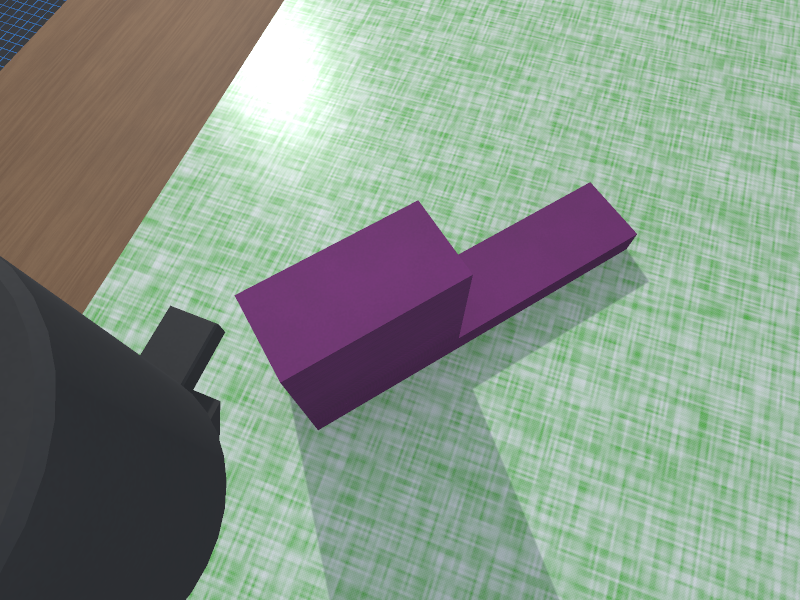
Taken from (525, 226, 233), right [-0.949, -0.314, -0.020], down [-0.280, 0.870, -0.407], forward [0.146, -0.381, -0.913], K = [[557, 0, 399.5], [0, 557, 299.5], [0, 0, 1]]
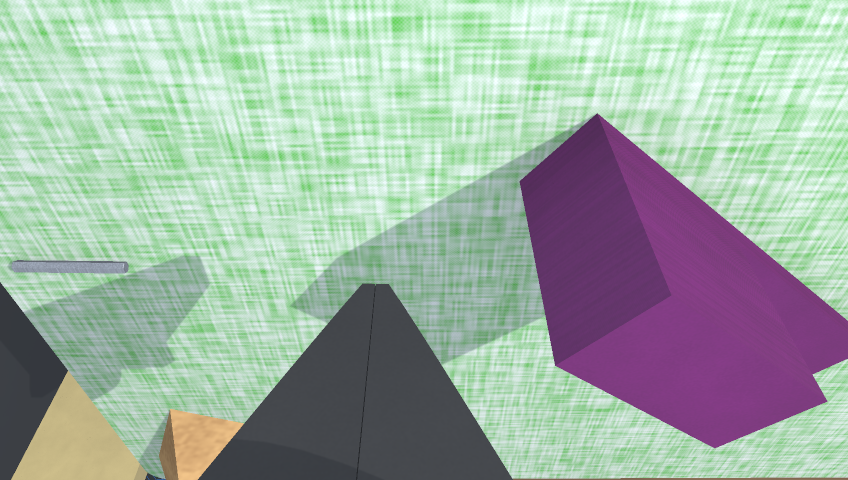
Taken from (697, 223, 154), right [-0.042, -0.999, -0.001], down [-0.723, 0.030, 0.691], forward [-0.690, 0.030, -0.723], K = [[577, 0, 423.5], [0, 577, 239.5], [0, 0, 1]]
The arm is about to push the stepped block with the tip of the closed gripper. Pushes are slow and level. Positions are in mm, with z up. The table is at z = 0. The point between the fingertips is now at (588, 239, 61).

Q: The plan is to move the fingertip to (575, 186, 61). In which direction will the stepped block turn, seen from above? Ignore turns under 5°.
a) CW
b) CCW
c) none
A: c

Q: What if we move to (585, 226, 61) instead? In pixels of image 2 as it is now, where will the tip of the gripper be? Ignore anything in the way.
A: (428, 307)

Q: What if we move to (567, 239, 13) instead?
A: (391, 231)

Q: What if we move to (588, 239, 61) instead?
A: (378, 301)

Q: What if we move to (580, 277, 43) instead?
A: (247, 274)

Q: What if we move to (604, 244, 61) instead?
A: (348, 256)

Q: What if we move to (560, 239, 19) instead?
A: (392, 258)

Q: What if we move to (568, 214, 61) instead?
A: (478, 346)
